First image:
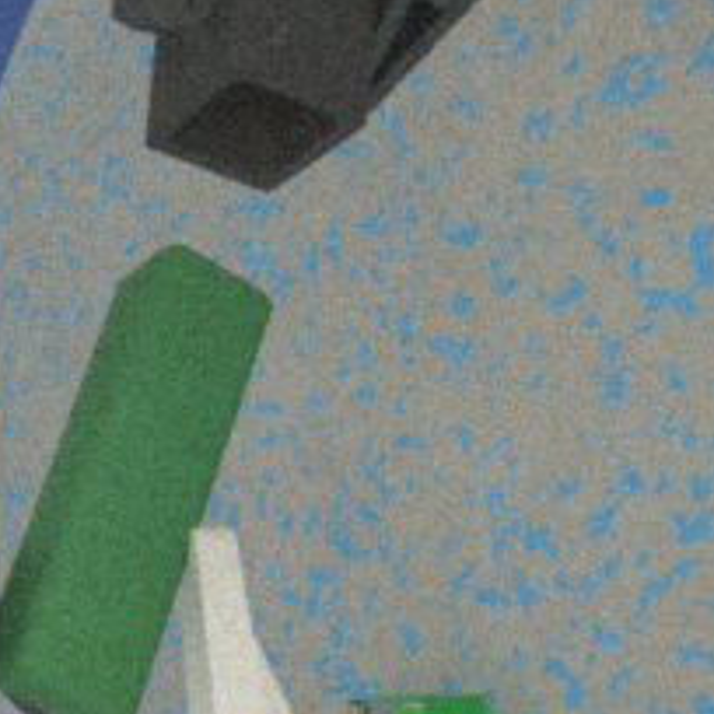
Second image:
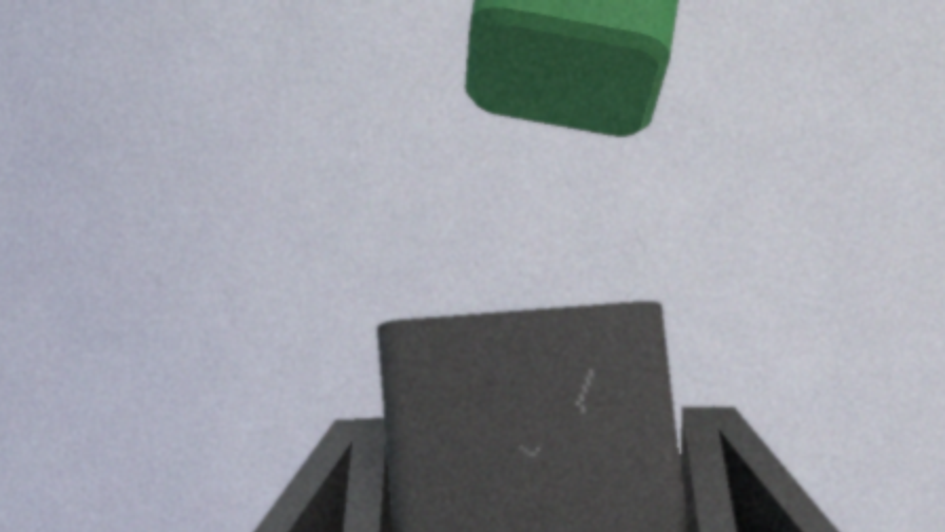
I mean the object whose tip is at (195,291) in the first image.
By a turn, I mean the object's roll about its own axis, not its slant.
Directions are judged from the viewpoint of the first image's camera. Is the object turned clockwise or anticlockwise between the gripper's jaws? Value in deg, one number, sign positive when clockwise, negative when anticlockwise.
24

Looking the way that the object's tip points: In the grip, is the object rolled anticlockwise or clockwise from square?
clockwise

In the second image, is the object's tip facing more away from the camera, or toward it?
toward

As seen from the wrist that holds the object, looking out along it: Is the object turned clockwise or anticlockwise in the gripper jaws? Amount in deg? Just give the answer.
clockwise, 24°
